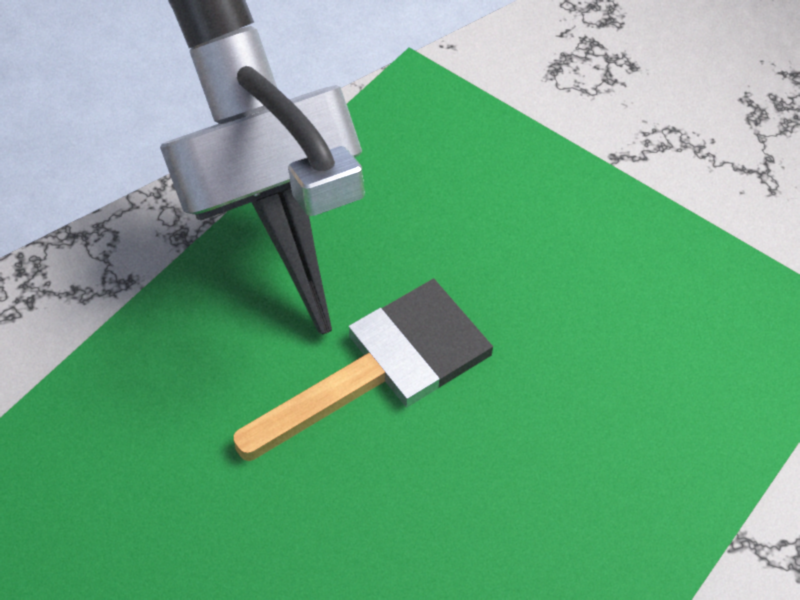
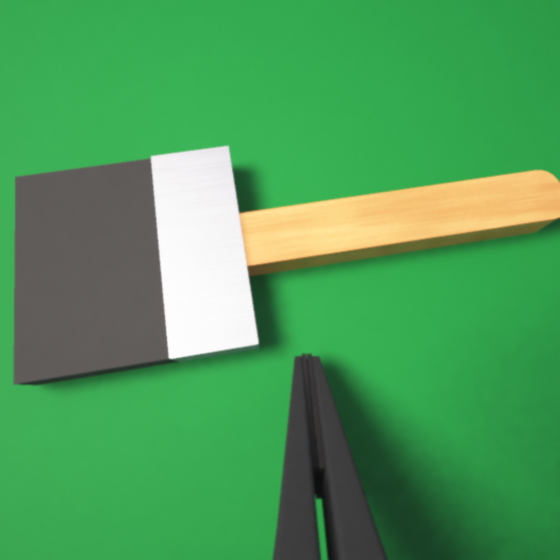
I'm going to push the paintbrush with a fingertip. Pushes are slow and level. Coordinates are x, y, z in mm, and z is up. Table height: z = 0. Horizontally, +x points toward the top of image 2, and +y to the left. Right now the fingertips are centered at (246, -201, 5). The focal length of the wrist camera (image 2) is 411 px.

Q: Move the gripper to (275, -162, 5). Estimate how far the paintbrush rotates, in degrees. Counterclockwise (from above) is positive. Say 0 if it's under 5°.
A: -15
